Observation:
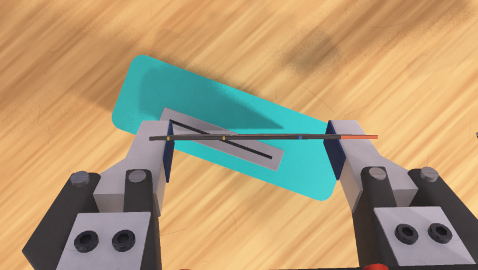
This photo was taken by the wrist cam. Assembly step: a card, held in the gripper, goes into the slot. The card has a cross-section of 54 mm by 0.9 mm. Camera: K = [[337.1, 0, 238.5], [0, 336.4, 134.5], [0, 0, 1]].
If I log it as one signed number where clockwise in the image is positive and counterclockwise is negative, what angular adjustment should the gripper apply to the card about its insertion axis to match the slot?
20°
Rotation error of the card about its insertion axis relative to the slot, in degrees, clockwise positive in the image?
-20
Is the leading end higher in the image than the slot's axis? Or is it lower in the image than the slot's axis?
higher
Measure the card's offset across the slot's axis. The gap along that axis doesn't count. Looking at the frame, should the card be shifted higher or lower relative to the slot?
Lower
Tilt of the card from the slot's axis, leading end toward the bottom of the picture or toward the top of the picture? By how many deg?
0°
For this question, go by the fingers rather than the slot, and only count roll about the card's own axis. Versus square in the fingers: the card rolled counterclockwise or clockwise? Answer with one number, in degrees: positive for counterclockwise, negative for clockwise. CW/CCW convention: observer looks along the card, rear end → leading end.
0
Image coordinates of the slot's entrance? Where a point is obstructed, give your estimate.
x=221, y=139
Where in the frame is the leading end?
x=242, y=134
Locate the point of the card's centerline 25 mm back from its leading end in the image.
x=246, y=135
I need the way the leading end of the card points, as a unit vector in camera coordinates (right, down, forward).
[-0.06, -0.01, 1.00]
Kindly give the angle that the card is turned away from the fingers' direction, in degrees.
39°
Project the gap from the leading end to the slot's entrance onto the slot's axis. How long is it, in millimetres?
Can't tell exactly when looking along the axis: roughly 0 to 9 mm. A side view would settle it.
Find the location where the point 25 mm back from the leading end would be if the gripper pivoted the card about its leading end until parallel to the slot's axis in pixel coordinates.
x=246, y=135
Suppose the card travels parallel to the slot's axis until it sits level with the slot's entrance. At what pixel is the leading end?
x=241, y=134
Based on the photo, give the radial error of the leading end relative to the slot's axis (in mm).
10.5 mm
